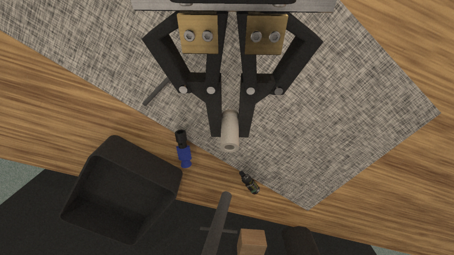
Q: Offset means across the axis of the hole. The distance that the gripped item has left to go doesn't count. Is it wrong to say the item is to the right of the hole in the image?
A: Yes
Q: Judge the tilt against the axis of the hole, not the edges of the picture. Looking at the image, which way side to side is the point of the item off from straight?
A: Right
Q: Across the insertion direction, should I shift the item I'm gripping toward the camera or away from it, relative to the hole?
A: I should shift it toward the camera.
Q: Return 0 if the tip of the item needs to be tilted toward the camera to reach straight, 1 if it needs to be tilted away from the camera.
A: 0
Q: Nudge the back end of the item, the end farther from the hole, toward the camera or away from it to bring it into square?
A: Away from it
